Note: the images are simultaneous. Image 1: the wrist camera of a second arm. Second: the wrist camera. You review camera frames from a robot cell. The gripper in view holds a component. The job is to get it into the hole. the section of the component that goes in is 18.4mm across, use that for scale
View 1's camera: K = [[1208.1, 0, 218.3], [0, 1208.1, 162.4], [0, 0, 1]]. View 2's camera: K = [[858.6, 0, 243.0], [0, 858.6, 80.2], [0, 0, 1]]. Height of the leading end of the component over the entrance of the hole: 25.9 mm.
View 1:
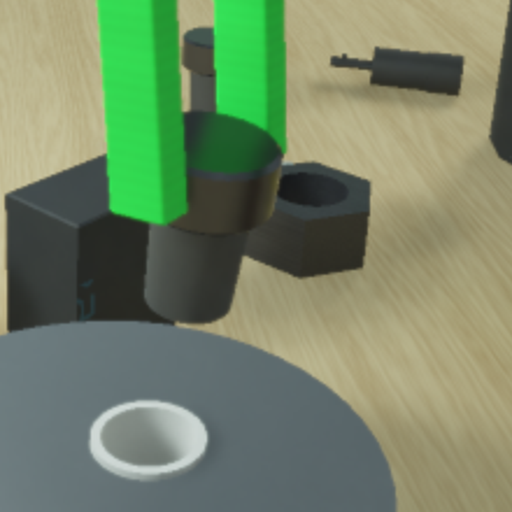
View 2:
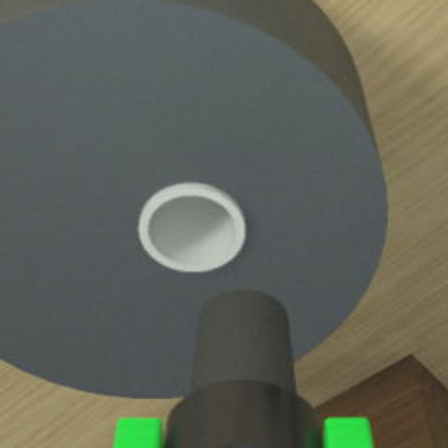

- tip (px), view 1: [188, 298]
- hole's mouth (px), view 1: [148, 435]
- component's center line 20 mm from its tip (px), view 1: [202, 208]
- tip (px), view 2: [243, 320]
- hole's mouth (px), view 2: [192, 231]
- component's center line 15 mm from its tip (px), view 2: [243, 390]
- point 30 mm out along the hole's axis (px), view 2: [183, 336]
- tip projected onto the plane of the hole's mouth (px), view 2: [243, 231]
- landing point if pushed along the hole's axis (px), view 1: [182, 409]

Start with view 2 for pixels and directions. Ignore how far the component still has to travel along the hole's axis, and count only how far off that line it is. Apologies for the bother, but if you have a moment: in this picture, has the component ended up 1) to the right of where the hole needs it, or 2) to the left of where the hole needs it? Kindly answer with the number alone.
1

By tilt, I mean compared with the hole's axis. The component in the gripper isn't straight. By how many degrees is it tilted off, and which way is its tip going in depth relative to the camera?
6°, tip toward the camera

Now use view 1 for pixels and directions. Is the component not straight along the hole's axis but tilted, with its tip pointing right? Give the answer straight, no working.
no

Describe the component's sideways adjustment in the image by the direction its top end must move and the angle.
Left, 5°

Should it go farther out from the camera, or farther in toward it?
Farther in toward the camera, 8.8 mm.
